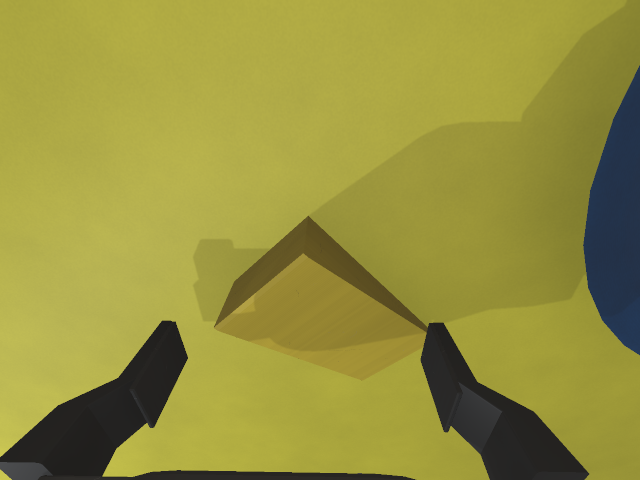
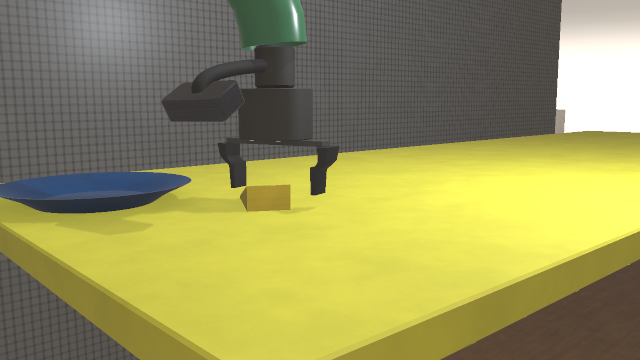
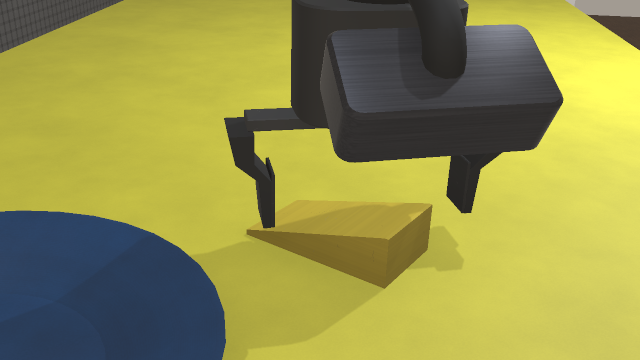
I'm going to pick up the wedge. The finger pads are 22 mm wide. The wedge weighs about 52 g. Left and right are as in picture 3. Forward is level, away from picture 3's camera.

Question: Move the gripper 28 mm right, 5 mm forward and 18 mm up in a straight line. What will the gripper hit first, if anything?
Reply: Nothing
